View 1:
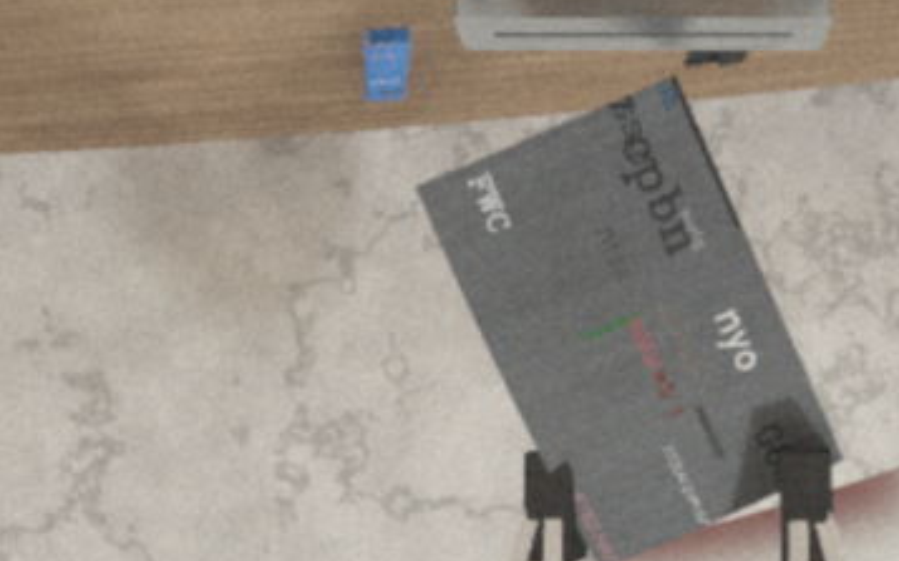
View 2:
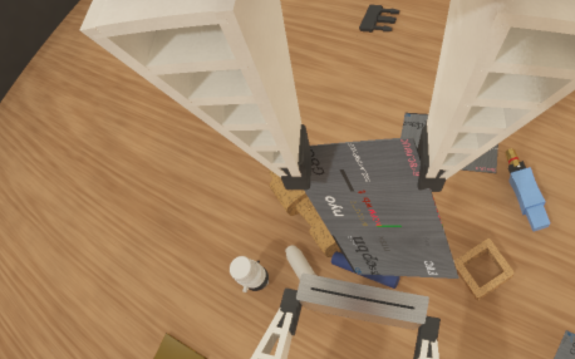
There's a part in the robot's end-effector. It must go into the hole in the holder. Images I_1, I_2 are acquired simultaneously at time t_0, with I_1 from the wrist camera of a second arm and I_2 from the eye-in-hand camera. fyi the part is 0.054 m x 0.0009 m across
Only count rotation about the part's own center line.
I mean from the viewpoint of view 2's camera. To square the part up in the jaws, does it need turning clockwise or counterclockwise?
Counterclockwise

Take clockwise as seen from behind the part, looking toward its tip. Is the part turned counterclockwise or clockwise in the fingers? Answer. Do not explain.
Clockwise

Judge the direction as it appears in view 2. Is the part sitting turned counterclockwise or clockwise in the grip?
Clockwise

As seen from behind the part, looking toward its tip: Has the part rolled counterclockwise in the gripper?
No
